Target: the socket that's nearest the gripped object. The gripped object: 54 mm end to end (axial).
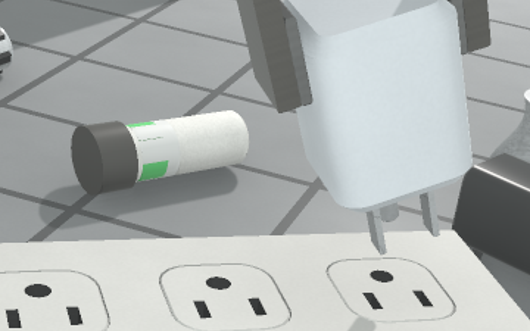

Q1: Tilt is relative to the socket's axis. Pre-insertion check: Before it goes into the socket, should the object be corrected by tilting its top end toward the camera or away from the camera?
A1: Its top end should be tilted 8° away from the camera.

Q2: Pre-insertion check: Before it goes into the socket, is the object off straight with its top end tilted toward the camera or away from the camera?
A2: Its top end is tilted 8° toward the camera.

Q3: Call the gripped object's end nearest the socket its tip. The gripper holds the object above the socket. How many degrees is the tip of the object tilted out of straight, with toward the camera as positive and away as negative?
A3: -8°

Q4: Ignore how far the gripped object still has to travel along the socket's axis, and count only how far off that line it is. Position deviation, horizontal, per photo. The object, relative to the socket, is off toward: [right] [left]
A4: Left

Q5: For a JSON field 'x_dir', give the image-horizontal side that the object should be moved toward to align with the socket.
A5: right

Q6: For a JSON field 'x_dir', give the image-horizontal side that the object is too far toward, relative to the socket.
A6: left

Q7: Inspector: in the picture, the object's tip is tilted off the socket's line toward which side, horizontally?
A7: Right

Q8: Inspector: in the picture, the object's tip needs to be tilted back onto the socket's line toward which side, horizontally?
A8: Left

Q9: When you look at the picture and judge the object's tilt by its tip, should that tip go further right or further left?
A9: The tip should go further left.
